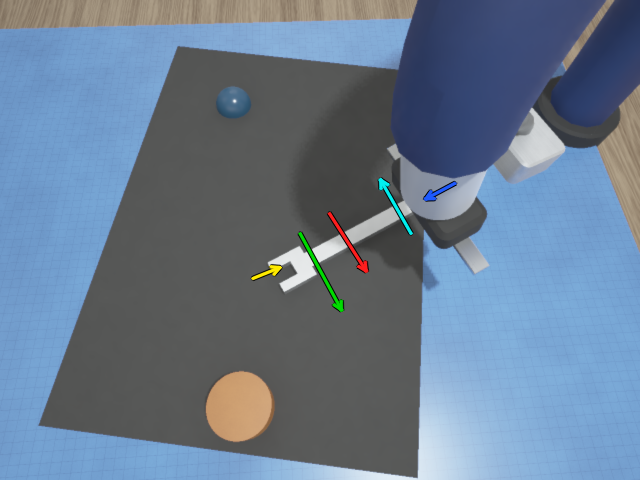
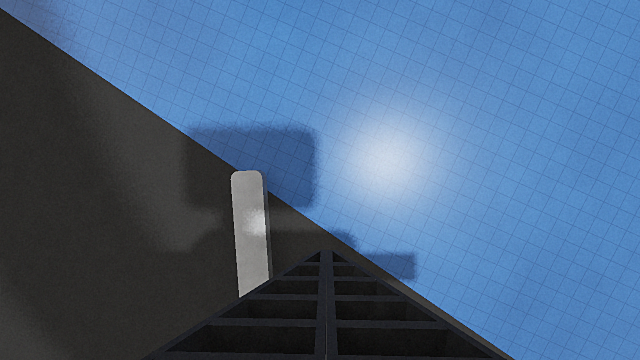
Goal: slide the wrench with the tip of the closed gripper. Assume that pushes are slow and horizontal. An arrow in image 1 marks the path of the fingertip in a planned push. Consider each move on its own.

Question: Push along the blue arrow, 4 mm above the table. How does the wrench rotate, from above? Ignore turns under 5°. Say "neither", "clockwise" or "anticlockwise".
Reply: neither

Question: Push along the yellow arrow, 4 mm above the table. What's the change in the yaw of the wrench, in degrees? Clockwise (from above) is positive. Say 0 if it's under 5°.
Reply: 0

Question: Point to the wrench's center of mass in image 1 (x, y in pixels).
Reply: (349, 239)
